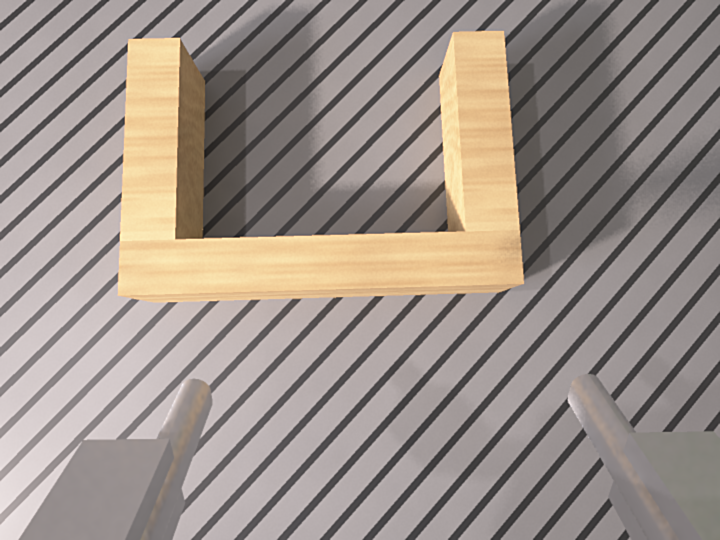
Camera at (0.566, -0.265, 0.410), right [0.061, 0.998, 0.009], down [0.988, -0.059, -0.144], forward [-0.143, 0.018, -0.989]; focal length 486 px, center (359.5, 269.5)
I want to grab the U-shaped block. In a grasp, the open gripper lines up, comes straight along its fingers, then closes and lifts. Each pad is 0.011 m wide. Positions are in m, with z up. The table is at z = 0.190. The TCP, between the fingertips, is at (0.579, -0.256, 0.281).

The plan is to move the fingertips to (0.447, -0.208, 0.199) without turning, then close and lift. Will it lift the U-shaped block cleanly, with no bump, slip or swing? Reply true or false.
true
